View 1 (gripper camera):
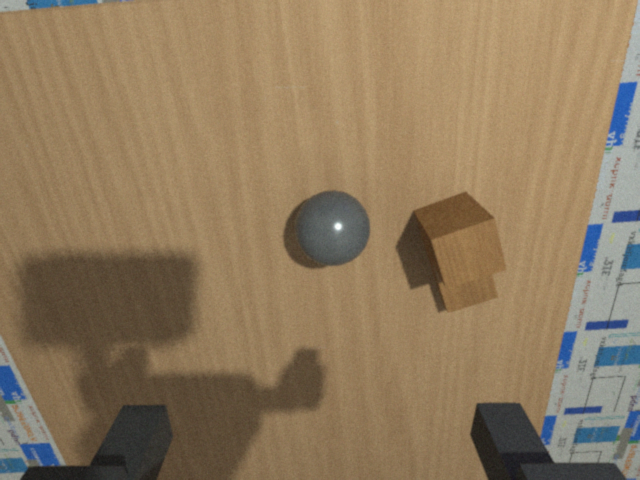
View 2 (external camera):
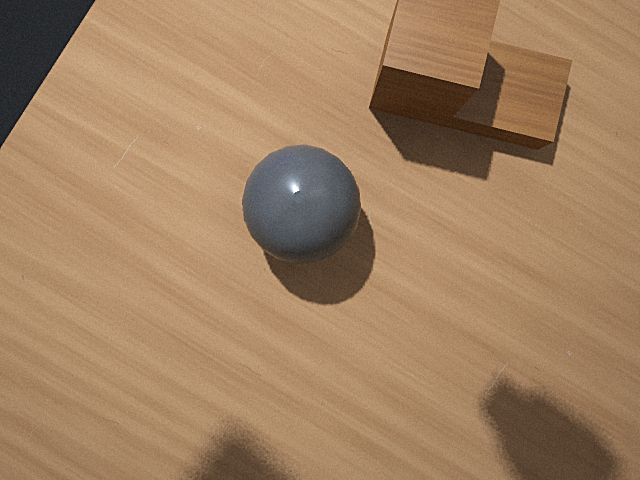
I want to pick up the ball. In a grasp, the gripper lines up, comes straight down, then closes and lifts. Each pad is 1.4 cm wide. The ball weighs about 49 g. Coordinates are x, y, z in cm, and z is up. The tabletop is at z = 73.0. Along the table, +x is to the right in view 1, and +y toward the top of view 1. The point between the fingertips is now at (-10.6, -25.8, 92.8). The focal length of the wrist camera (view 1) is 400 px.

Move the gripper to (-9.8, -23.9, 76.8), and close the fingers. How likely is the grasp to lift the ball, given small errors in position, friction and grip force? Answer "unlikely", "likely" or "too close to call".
unlikely

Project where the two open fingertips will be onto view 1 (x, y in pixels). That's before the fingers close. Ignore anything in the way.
(261, 195) and (404, 194)

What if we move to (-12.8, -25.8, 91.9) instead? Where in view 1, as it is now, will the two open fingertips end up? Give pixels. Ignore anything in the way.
(114, 393) and (395, 391)

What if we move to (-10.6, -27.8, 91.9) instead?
(189, 434) and (453, 432)

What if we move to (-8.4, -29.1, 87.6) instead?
(265, 376) and (467, 375)
